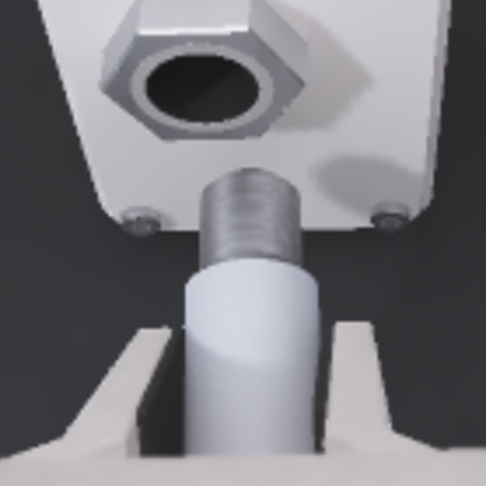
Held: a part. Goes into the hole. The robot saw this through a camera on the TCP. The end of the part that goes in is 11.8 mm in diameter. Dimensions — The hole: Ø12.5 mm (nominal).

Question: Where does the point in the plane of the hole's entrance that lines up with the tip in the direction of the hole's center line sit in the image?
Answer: [250, 170]
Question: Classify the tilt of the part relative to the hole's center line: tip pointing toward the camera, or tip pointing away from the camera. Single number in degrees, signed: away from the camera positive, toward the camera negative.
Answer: 0.1
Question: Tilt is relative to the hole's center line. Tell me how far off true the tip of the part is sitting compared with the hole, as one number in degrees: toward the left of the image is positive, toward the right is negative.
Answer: 2.1°
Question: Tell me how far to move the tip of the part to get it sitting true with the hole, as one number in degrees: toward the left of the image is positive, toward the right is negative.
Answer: -2.1°
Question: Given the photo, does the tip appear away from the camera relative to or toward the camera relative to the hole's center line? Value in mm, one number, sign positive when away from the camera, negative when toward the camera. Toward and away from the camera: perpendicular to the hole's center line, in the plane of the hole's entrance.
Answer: 15.3
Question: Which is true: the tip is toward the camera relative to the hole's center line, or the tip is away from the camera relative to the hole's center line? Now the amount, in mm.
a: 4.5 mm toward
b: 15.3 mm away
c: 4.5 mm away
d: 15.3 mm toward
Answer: b
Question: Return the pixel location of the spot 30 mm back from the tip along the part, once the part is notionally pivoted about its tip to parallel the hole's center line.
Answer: [243, 424]
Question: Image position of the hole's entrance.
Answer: [202, 89]
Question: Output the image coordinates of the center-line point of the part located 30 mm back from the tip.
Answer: [253, 424]
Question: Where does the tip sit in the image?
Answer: [249, 187]
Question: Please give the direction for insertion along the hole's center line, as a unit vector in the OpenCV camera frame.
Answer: [-0.01, -0.91, 0.42]
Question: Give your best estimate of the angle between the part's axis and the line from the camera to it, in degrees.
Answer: 56.7°
